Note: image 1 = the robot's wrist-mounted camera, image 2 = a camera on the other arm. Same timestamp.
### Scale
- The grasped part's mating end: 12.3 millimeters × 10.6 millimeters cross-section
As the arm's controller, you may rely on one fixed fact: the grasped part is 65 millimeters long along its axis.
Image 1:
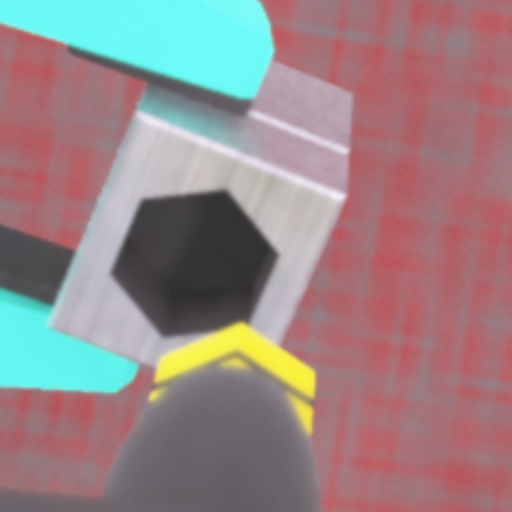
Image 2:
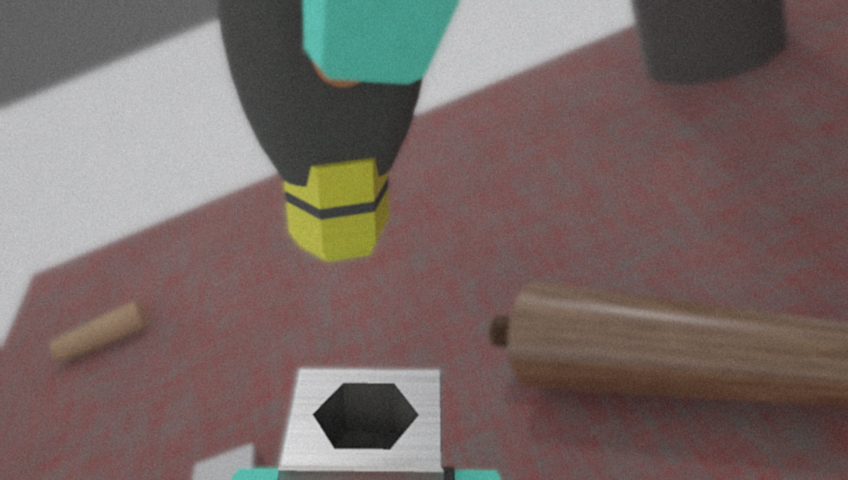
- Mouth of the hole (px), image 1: (194, 264)
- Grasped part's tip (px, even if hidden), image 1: (236, 392)
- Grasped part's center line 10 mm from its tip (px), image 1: (225, 459)
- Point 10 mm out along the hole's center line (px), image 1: (182, 313)
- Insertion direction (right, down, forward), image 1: [0.02, -0.22, 0.98]
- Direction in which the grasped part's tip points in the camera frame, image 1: [0.02, -0.22, 0.98]
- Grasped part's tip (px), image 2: (341, 239)
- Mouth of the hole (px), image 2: (365, 414)
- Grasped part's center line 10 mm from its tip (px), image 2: (336, 165)
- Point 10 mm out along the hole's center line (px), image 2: (362, 356)
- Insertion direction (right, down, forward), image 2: [0.00, 0.84, 0.54]
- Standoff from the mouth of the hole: 24.5 mm
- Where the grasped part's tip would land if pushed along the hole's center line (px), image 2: (350, 389)
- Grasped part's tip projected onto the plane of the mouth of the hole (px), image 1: (258, 260)
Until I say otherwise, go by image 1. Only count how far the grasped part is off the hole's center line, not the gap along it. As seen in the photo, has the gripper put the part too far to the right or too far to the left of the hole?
It has put it too far to the right.
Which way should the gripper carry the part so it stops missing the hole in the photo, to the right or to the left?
It should carry it to the left.
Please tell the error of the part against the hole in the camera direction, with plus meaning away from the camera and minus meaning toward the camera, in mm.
-1.5 mm
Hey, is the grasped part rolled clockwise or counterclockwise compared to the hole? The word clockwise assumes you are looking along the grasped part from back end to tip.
Counterclockwise
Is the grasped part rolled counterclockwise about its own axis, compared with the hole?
Yes
